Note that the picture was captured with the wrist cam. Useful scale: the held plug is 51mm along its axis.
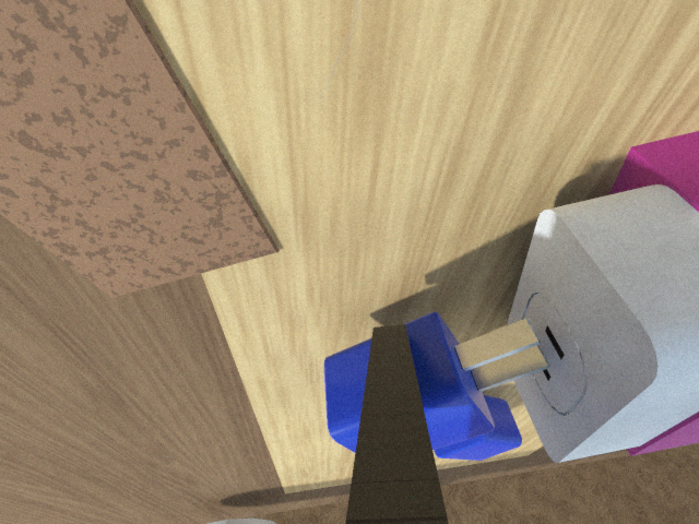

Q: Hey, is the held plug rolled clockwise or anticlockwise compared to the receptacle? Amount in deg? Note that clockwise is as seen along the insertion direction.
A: 7° anticlockwise

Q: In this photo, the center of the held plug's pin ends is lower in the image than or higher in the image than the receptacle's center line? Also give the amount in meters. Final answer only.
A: 0.0029 m higher

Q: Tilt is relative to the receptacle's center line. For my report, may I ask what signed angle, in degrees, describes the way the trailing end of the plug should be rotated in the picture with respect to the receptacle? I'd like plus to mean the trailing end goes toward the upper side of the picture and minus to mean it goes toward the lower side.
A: +8°

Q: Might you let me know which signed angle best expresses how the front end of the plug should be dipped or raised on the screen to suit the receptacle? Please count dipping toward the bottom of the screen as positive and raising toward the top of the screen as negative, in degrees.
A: +8°

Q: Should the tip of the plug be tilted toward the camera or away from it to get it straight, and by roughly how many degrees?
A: Away from the camera, 17°

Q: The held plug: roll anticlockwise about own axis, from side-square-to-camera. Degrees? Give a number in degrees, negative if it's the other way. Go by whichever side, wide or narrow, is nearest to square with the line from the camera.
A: 27

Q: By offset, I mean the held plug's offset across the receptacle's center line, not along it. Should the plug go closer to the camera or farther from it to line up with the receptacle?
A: Farther

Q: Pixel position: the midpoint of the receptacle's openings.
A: (548, 354)

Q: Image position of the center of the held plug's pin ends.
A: (539, 343)

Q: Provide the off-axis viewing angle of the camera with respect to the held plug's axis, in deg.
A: 87

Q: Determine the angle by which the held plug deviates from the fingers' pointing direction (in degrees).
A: 84

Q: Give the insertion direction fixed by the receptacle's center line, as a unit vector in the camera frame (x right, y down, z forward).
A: [0.97, -0.23, -0.04]

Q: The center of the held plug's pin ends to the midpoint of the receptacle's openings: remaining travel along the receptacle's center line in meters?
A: 0.0024 m

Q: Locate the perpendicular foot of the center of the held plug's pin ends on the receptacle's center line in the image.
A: (538, 356)

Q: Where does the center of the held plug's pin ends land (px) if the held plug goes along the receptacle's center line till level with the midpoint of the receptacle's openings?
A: (549, 341)

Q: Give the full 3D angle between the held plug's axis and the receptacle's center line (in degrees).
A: 19
